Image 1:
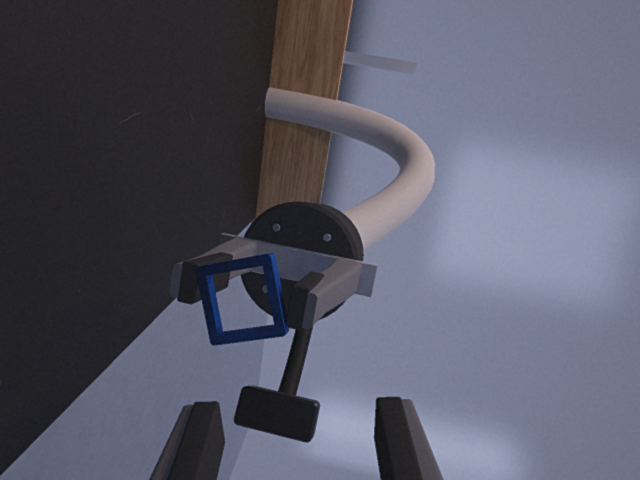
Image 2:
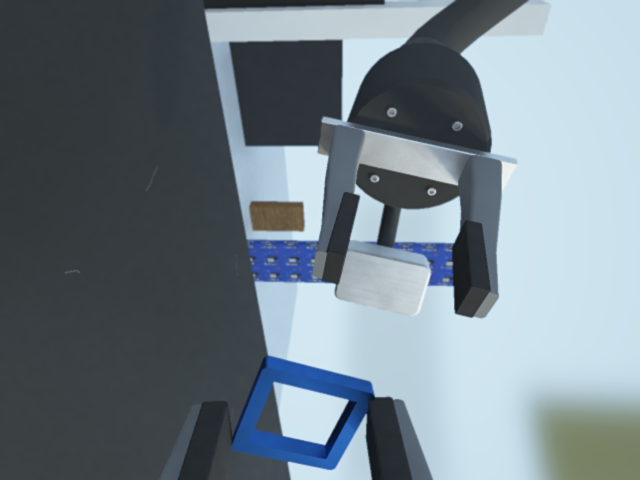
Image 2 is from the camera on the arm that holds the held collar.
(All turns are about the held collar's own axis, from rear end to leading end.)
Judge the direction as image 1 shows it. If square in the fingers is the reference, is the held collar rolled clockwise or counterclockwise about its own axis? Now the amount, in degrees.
21 deg counterclockwise
